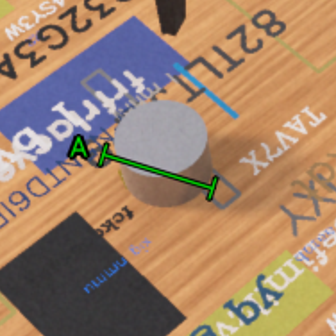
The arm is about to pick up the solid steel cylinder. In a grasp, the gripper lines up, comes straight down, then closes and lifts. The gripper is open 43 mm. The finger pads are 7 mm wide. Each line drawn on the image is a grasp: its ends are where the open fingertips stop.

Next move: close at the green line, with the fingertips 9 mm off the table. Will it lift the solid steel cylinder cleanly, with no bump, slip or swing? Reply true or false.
true
